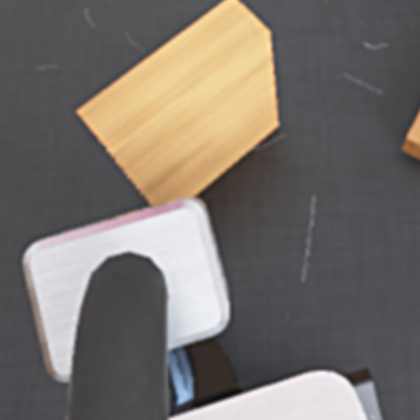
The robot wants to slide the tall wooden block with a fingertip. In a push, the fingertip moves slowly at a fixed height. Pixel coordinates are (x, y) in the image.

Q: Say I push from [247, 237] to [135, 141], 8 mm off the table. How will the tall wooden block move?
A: It slides, and turns clockwise by about 60° (seen from above).
